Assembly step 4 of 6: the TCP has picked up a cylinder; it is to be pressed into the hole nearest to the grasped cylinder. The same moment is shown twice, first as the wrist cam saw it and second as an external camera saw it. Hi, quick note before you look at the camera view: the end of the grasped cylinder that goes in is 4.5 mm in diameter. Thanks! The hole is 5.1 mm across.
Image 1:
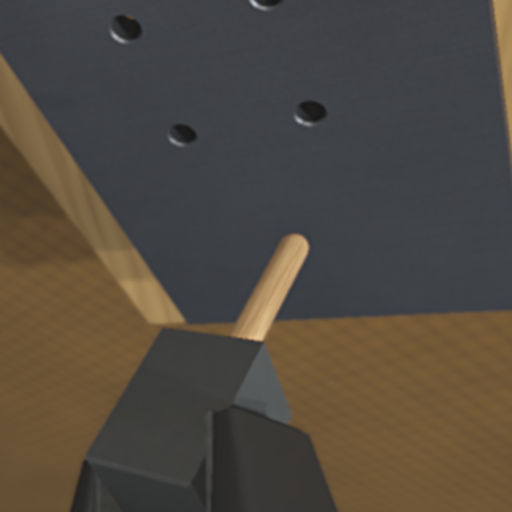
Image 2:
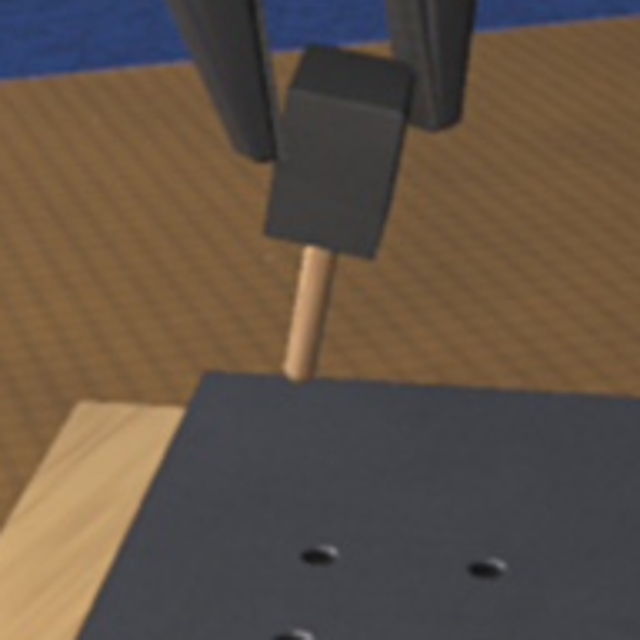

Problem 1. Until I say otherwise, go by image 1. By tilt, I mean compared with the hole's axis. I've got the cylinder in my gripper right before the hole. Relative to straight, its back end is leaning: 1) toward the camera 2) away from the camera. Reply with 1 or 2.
1
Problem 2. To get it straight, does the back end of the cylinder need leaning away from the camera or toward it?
Away from the camera
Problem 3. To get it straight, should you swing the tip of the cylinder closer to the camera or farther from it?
closer
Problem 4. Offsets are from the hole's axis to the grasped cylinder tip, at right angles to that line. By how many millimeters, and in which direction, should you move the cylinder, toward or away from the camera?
2.3 mm away from the camera
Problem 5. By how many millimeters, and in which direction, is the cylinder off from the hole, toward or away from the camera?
2.3 mm toward the camera
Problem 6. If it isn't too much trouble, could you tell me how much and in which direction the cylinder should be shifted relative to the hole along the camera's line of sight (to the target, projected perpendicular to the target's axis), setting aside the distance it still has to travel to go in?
2.3 mm away from the camera
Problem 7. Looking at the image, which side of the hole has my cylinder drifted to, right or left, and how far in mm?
Right, 1.8 mm
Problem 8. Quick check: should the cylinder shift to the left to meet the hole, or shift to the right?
It should shift to the left.
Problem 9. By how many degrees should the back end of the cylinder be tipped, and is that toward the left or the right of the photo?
14°, toward the right.
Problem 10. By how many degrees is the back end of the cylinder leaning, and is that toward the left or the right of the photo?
14°, toward the left.
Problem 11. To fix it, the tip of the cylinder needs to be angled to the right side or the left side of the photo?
It needs to be angled to the left side.
